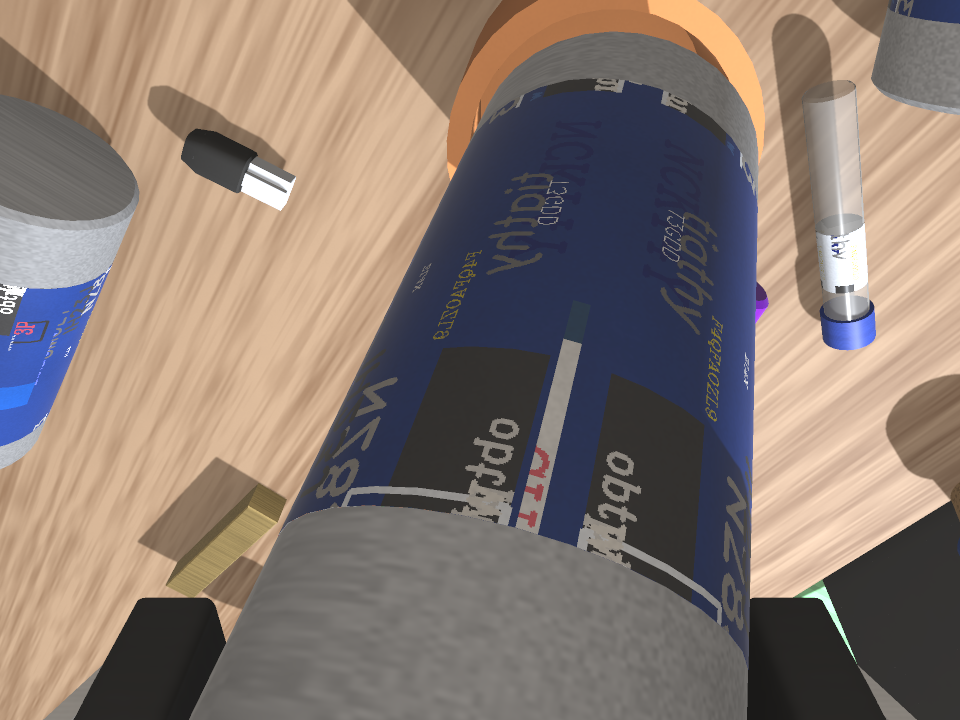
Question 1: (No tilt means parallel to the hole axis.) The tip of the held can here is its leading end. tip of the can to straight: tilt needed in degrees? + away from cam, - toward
+11.0°
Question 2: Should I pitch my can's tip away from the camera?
Yes.
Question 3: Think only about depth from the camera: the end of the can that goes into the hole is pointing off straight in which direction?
Toward the camera
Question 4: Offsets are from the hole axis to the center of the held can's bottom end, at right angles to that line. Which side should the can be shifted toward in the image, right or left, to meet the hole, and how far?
Left, 1.8 mm
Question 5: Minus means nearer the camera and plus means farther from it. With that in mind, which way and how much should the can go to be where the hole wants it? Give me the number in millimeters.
+2.6 mm
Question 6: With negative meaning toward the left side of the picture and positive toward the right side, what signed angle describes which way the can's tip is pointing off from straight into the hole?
+16.1°
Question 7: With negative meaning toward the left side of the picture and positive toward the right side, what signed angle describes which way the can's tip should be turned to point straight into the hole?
-16.1°
